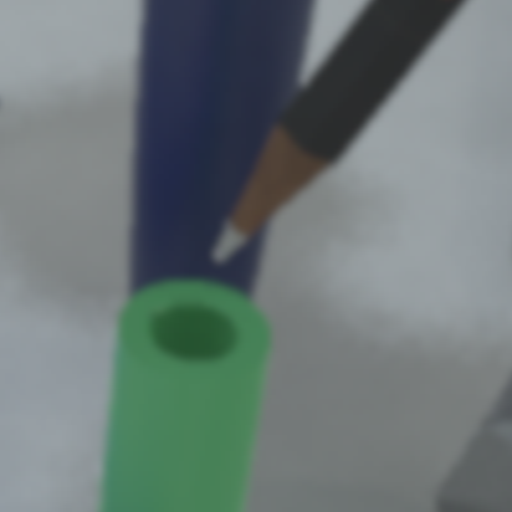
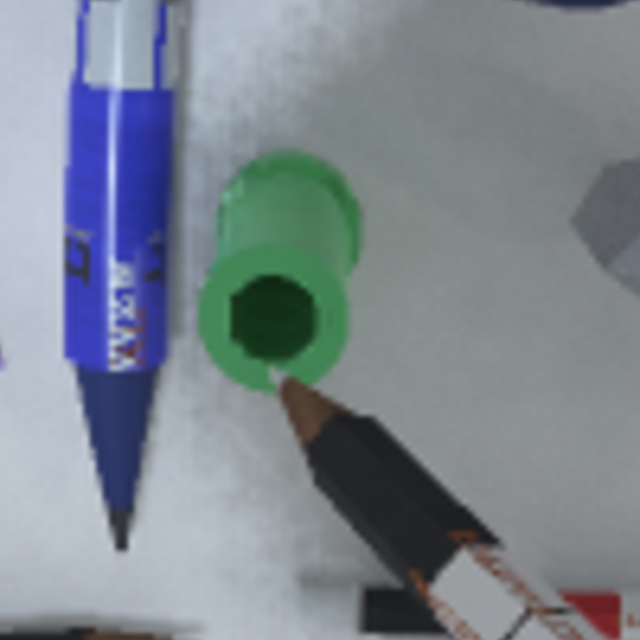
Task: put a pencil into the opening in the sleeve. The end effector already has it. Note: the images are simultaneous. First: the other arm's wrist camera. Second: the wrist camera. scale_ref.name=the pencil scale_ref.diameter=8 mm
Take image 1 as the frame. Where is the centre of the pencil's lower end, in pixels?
(217, 257)
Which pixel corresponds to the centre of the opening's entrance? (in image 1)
(194, 330)
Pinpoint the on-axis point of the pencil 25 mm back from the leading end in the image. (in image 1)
(363, 69)
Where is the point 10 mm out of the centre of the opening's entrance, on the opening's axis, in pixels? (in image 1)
(204, 253)
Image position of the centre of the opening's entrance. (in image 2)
(273, 319)
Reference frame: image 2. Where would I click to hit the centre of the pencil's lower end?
(272, 370)
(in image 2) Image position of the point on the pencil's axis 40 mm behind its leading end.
(479, 592)
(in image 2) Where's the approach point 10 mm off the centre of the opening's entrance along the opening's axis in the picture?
(269, 346)
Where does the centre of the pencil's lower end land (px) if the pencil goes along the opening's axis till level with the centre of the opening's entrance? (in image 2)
(277, 339)
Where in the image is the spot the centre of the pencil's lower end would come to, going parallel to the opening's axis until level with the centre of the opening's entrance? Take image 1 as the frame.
(206, 342)
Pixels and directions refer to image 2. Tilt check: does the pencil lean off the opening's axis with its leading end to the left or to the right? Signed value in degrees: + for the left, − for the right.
25
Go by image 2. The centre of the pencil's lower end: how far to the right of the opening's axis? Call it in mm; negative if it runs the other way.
0.7
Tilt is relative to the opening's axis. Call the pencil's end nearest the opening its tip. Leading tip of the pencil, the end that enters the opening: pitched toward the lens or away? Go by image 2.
Toward the lens
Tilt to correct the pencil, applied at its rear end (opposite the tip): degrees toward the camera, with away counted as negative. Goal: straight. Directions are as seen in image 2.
6°
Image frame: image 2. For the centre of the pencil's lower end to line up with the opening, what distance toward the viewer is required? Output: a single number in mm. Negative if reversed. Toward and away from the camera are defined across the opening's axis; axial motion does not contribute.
2.0
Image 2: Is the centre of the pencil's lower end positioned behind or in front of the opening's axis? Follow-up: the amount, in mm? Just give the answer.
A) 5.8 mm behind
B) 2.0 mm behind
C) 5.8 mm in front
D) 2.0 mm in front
B
